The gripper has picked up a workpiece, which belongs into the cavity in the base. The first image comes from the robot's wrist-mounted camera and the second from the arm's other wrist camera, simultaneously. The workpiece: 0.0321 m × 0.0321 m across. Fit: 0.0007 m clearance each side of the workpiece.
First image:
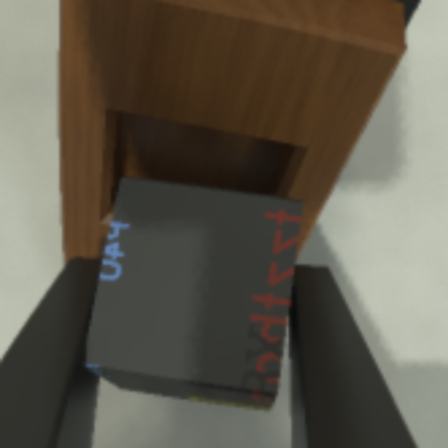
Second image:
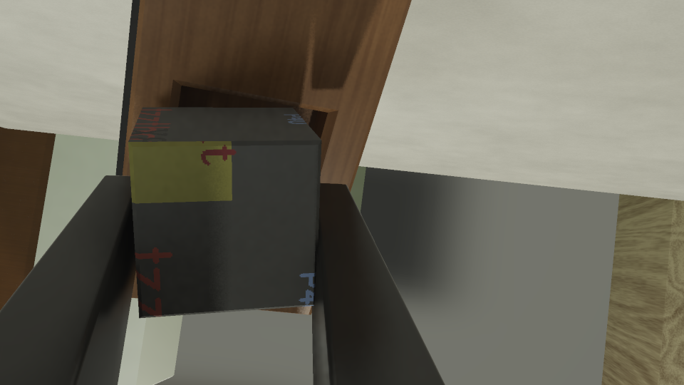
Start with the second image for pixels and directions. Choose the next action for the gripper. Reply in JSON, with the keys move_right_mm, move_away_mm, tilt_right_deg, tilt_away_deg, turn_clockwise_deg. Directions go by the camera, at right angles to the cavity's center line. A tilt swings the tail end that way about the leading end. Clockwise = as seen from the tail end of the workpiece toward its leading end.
{"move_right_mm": 5.2, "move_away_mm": 0.7, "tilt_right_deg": -4, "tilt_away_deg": 15, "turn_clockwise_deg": 10}

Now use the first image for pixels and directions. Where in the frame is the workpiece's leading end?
(215, 218)

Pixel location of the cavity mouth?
(193, 188)

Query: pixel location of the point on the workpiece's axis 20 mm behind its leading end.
(198, 318)

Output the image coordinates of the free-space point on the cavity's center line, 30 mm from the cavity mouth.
(172, 324)

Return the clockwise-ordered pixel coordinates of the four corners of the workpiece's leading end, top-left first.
(126, 176), (299, 199), (289, 253), (149, 233)

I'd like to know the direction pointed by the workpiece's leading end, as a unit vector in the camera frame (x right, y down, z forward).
[0.12, -0.95, 0.28]

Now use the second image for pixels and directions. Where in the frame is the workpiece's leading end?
(220, 177)

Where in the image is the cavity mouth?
(243, 166)

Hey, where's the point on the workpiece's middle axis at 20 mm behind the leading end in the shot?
(225, 205)

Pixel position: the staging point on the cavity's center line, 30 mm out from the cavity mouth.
(245, 243)

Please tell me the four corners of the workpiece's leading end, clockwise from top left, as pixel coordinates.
(146, 109), (289, 110), (287, 237), (153, 243)

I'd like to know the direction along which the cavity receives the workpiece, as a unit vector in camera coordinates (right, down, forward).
[-0.15, -0.54, 0.83]

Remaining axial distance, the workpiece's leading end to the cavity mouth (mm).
6.3 mm

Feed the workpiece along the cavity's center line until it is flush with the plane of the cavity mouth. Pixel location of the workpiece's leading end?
(221, 163)

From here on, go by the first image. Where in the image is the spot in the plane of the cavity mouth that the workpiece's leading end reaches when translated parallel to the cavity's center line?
(219, 192)
